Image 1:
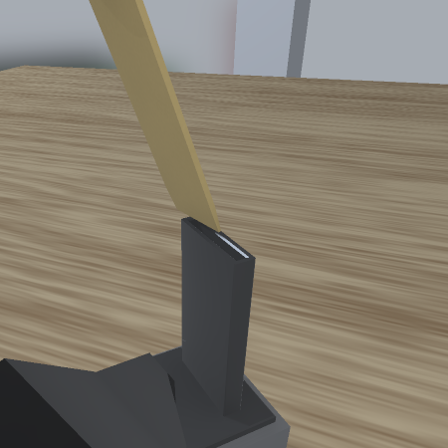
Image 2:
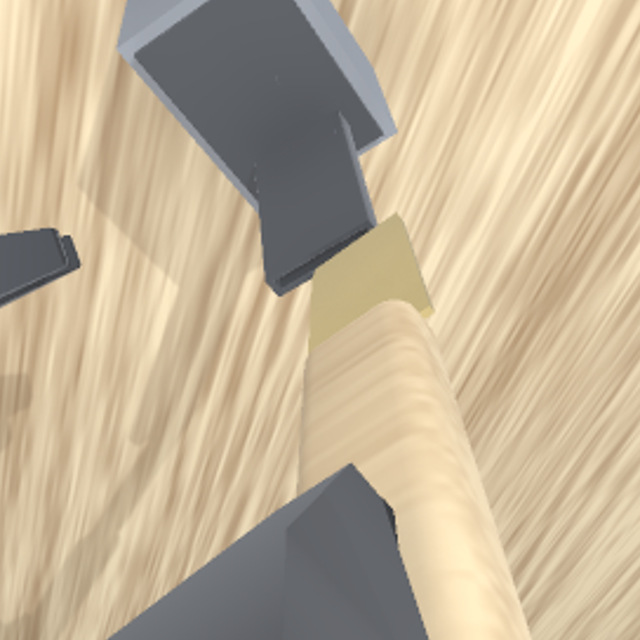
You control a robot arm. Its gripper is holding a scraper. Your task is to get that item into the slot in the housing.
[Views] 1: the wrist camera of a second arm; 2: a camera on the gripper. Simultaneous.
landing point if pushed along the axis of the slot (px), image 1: (197, 223)
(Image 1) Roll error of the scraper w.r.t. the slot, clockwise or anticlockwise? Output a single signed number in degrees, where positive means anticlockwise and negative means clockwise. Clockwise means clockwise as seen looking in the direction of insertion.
3.2
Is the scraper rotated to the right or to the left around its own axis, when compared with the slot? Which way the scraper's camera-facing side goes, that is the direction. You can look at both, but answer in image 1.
right
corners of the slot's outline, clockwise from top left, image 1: (188, 219), (197, 217), (246, 256), (237, 259)
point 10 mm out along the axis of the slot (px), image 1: (216, 203)
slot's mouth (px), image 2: (322, 259)
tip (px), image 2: (356, 242)
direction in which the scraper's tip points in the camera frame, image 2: [0.00, -0.34, 0.94]
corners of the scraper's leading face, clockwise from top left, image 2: (316, 268), (395, 212), (397, 215), (318, 271)
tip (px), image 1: (197, 219)
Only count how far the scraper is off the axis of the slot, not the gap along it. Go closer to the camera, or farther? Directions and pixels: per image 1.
Closer.
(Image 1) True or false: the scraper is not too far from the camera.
False
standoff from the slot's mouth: 1 mm
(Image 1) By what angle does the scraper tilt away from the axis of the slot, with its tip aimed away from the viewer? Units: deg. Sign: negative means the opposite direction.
5.9
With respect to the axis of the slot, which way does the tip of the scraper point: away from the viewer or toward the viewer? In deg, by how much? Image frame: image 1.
away, 5.9°
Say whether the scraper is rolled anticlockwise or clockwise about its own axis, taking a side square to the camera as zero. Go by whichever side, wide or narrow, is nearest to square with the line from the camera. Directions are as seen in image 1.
anticlockwise
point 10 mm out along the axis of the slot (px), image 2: (327, 285)
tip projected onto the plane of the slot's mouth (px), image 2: (355, 238)
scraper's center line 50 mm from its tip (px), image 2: (365, 321)
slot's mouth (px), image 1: (215, 236)
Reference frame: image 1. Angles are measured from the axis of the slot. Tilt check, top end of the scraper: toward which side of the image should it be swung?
Right
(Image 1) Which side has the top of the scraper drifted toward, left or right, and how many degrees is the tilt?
Left, 19.0°
